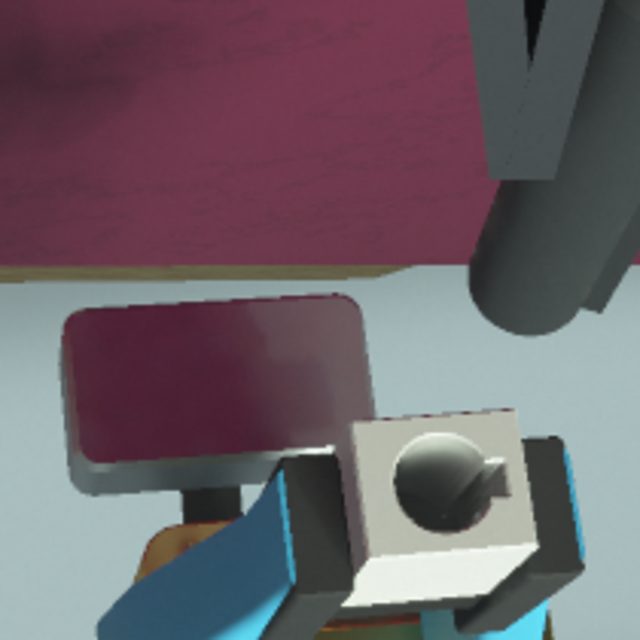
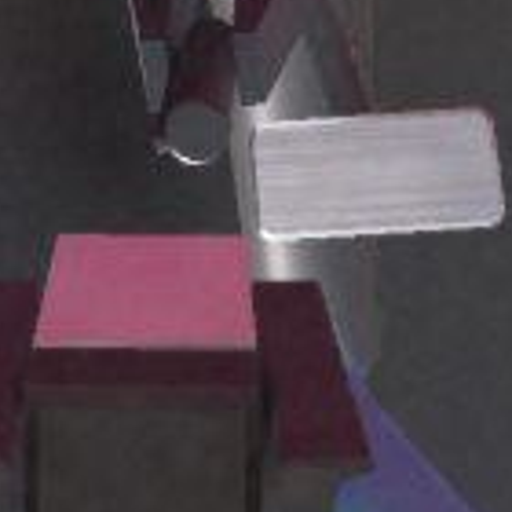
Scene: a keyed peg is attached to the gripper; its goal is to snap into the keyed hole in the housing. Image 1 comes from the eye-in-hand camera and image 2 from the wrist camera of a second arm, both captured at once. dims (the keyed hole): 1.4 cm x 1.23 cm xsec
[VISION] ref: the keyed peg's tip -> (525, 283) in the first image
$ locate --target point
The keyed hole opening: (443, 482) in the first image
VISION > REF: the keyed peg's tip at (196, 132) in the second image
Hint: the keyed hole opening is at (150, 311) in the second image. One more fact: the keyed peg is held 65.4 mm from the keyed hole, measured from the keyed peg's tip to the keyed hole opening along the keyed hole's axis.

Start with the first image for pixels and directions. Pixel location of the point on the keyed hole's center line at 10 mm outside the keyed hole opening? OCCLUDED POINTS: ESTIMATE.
(461, 460)

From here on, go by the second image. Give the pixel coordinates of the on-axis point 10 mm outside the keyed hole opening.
(152, 277)

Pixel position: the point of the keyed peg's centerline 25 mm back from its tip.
(204, 87)

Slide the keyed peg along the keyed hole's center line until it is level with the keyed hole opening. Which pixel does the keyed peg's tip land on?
(203, 298)

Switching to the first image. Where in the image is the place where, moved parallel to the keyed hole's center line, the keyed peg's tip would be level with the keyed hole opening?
(393, 474)

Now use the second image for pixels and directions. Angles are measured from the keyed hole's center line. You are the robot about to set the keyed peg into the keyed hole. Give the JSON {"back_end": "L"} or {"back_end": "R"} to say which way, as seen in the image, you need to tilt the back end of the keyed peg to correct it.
{"back_end": "L"}

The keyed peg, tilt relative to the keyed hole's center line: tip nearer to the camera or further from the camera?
Further

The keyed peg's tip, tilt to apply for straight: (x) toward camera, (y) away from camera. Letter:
x

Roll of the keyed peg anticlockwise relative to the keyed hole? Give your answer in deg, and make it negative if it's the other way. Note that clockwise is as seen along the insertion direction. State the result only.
-21.1

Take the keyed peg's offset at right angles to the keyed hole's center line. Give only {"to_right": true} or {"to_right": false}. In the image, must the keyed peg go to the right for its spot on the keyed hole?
{"to_right": false}

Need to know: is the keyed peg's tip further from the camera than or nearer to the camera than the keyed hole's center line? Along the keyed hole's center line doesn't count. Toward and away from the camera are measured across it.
Nearer

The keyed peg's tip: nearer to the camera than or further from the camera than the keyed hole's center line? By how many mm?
2 mm nearer
